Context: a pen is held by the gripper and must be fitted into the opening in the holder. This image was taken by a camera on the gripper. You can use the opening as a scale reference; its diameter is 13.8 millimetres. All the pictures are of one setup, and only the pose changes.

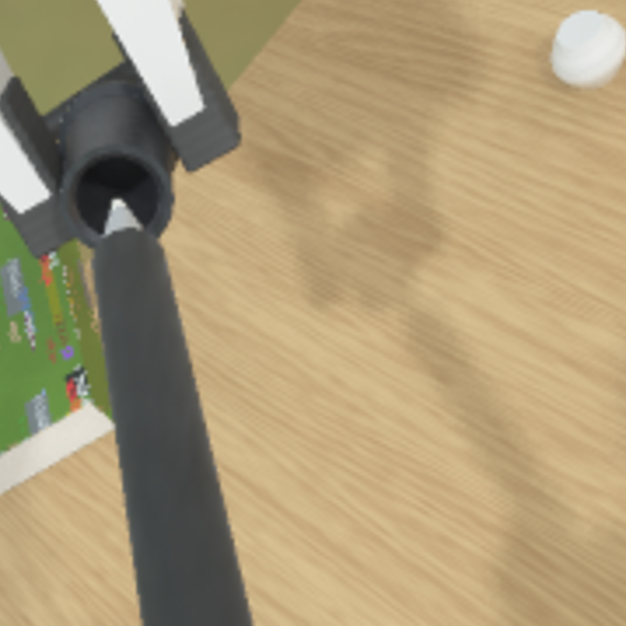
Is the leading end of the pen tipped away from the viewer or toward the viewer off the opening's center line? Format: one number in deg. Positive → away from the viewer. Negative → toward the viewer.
0
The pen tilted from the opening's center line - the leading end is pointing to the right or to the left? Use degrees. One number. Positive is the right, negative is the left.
-5
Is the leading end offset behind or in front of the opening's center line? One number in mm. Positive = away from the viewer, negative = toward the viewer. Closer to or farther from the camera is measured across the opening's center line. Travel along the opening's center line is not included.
-4.0
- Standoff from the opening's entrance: 10.5 mm

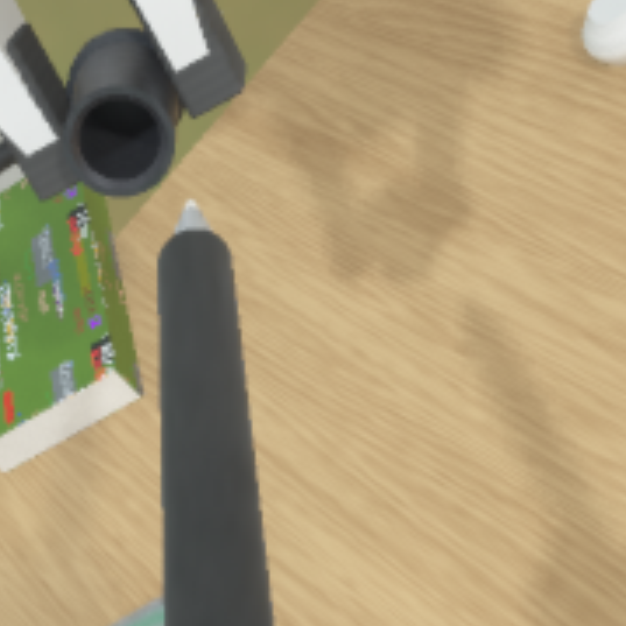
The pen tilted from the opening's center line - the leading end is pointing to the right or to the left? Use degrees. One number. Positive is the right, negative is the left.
-2
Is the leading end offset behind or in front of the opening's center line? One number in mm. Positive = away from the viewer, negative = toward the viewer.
1.5
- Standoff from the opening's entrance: 19.0 mm

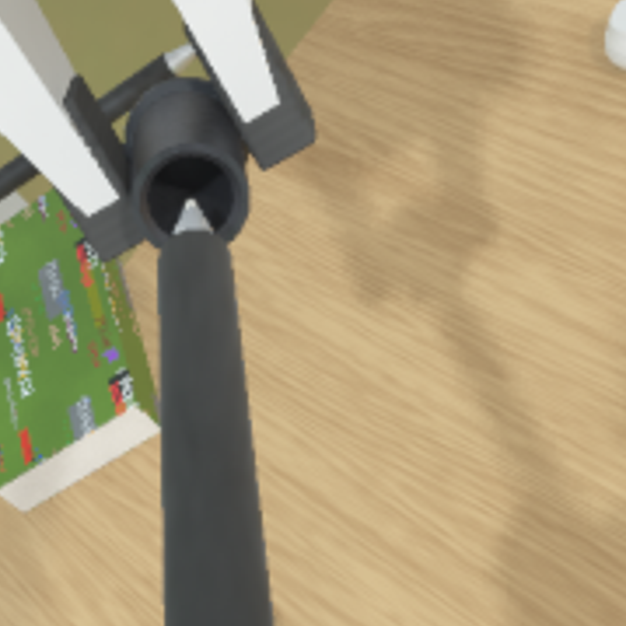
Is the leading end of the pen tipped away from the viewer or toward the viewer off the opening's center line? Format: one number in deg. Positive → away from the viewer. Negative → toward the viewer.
0
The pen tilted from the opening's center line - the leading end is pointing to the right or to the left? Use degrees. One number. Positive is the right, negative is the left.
0
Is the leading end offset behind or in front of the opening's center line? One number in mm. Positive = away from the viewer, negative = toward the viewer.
0.0
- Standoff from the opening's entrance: 0.1 mm

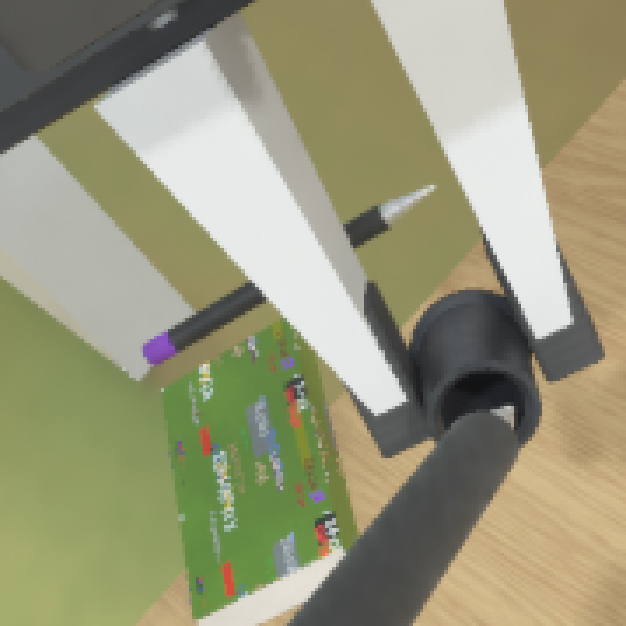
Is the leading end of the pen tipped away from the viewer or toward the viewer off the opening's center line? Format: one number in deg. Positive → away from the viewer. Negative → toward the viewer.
15
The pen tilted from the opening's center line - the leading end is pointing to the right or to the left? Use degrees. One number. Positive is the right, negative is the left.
13
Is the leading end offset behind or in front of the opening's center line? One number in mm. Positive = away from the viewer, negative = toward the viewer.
-1.5
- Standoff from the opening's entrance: 3.7 mm

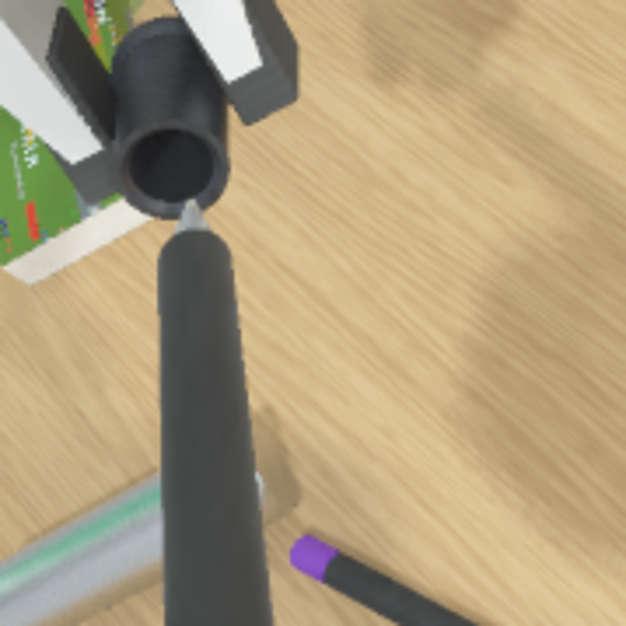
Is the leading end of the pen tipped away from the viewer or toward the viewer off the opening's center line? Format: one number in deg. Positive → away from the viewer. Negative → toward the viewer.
15
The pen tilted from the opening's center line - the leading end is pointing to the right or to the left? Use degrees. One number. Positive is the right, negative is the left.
-1
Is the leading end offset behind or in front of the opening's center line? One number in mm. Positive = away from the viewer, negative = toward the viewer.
0.2
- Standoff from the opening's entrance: 7.9 mm

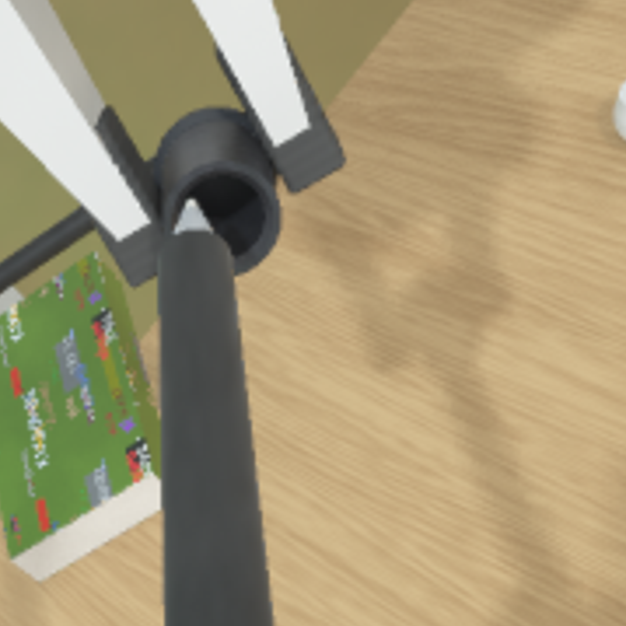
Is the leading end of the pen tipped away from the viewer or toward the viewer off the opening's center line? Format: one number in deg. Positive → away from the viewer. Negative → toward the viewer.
-4
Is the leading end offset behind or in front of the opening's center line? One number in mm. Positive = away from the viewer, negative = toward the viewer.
-3.6
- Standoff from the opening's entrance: 0.2 mm

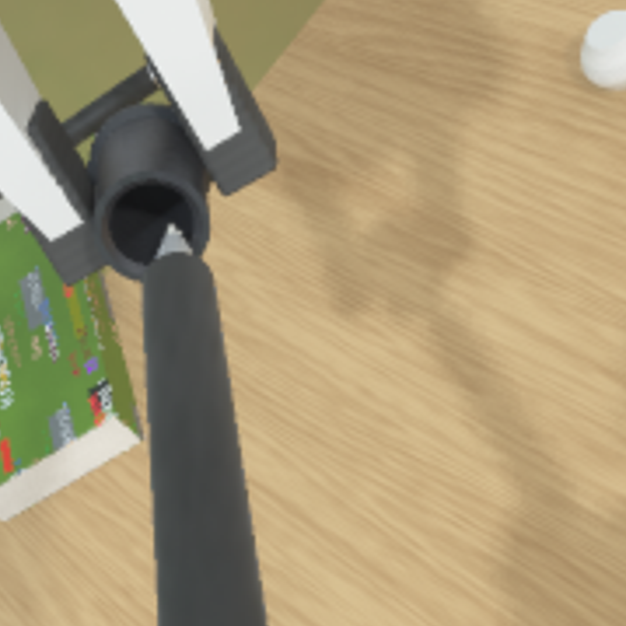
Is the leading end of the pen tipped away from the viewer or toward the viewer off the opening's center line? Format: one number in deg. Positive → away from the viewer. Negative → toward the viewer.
2
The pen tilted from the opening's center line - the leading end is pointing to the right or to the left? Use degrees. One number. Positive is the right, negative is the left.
-1
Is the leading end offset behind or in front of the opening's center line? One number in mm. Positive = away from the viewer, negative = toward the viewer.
0.1
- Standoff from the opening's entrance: 0.2 mm

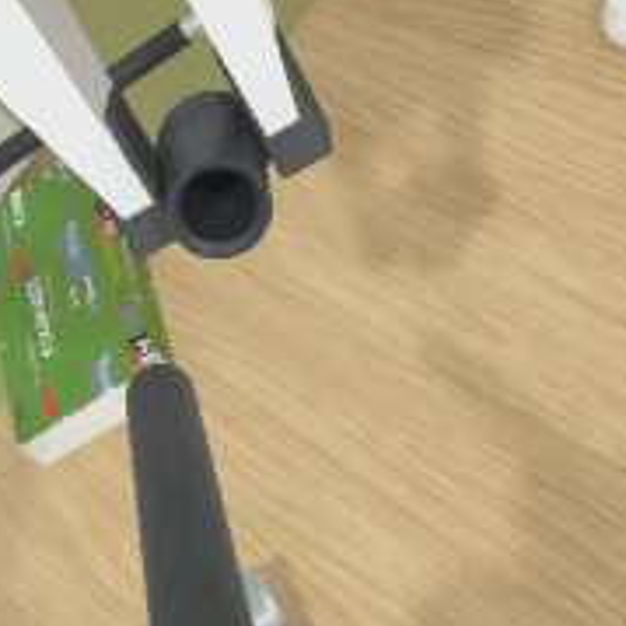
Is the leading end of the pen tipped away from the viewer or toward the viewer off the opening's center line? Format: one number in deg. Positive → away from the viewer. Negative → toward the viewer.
14
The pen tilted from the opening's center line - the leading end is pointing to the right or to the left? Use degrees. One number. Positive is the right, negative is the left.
-3
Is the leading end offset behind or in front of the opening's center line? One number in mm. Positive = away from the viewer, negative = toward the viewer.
12.3
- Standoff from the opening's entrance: 27.7 mm
